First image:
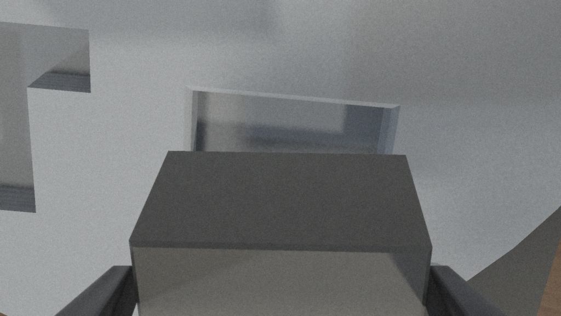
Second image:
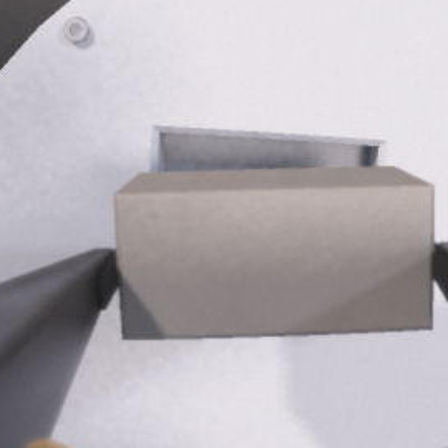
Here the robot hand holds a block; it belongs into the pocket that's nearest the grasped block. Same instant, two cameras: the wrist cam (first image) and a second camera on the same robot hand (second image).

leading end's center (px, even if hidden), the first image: (286, 198)
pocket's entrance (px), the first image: (288, 147)
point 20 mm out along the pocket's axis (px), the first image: (287, 175)
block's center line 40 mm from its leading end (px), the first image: (279, 302)
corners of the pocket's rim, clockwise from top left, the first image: (191, 92), (393, 110), (378, 198), (188, 181)
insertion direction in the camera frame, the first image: [0.02, -0.40, 0.91]
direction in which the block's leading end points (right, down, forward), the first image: [0.04, -0.45, 0.89]
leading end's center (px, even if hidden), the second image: (268, 227)
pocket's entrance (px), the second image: (266, 193)
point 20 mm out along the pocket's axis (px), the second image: (267, 208)
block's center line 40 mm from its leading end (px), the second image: (277, 265)
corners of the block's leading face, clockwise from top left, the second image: (144, 176), (389, 169), (389, 277), (149, 285)
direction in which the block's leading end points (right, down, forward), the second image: [-0.02, -0.15, 0.99]
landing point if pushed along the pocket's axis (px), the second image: (266, 198)
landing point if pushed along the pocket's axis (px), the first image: (287, 143)
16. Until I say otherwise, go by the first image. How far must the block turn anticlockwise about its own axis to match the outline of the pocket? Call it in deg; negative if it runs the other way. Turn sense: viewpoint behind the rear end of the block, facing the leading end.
-5
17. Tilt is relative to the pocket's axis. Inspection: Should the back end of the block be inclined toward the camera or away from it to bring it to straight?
The back end should be inclined 3° toward the camera.
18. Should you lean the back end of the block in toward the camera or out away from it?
toward
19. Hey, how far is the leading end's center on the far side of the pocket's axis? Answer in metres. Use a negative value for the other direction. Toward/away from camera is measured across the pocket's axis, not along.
-0.0013
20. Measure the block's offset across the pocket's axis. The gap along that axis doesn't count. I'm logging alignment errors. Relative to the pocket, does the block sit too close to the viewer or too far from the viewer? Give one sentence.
It sits too close to the viewer.
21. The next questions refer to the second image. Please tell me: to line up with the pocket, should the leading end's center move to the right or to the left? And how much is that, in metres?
left, 0.0002 m
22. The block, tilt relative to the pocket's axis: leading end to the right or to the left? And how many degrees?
left, 1°
